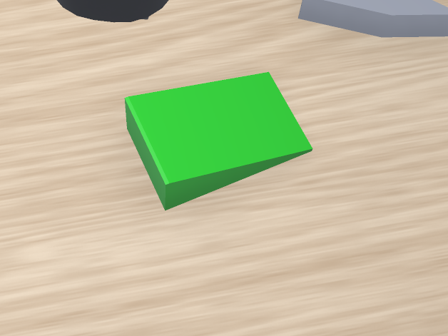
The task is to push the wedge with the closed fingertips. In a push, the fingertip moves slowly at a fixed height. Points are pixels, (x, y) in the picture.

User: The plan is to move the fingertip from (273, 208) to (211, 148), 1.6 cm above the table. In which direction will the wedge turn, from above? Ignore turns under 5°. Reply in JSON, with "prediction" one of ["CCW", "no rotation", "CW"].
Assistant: {"prediction": "no rotation"}
